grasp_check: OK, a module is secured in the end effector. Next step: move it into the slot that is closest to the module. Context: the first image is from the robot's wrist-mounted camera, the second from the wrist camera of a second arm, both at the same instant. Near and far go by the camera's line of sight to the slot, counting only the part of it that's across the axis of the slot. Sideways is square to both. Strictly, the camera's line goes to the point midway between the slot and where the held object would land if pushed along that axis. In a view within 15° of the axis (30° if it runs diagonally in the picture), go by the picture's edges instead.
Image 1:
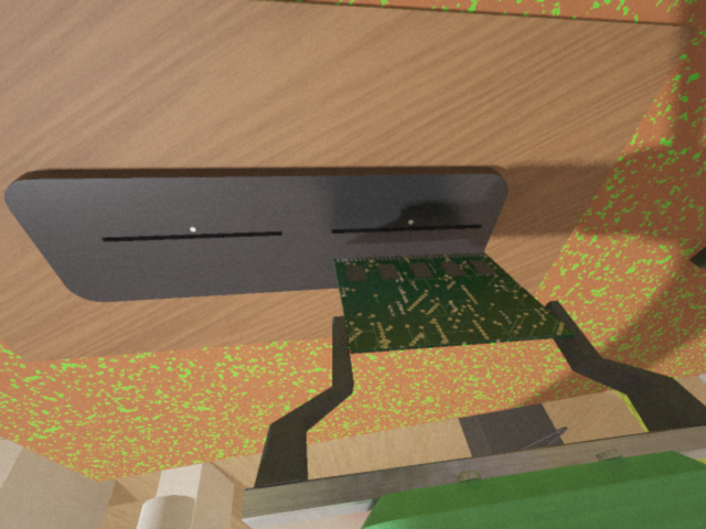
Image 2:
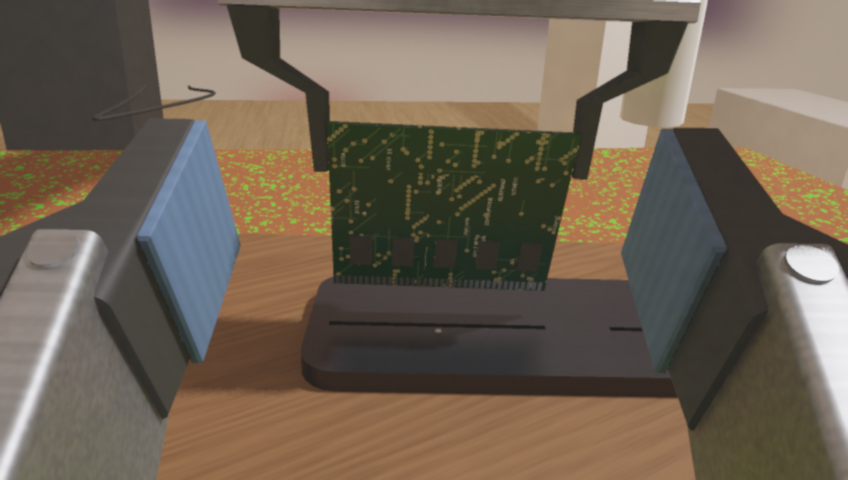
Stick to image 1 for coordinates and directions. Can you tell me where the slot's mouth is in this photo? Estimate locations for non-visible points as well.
(409, 228)
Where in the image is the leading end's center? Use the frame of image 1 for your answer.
(411, 256)
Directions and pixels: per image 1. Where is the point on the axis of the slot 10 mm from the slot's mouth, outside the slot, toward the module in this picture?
(414, 241)
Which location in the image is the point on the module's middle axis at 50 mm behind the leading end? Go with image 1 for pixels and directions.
(453, 321)
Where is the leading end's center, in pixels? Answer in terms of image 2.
(439, 286)
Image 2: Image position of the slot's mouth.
(437, 325)
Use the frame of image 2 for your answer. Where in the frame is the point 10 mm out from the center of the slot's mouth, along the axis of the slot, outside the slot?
(439, 299)
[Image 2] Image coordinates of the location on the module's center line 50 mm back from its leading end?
(451, 161)
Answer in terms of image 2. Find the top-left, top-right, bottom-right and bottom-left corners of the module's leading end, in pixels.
(338, 280), (539, 288), (540, 291), (338, 283)
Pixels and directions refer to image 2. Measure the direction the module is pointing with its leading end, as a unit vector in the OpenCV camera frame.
[-0.06, 0.79, 0.61]
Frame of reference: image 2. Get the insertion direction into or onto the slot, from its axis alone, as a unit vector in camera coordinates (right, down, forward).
[-0.04, 0.92, 0.39]
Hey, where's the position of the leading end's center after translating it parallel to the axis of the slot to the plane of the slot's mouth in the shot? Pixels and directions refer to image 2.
(438, 313)
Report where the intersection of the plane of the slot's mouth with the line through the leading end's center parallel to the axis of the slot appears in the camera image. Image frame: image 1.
(405, 242)
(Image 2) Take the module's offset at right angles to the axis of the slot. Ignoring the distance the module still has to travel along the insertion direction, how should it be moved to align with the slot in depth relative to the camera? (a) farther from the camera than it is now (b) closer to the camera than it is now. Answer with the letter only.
b
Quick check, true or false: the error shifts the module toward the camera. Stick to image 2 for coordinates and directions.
False
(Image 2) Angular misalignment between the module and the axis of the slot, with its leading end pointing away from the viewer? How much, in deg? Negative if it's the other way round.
15
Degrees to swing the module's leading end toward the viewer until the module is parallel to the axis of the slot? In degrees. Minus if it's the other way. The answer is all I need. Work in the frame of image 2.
15
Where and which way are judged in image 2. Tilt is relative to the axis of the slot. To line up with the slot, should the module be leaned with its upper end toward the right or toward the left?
Its upper end should be leaned toward the left.
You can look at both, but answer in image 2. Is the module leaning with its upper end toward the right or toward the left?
Its upper end is leaning toward the right.
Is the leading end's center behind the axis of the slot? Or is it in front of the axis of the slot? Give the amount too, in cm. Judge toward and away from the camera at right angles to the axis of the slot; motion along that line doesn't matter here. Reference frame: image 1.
Behind, 0.70 cm
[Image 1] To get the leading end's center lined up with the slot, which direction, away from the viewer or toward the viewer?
Toward
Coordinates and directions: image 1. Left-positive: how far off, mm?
4.2 mm
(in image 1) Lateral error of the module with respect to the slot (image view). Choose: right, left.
Left
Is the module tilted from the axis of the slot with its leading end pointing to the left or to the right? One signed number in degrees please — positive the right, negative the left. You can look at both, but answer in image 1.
-6
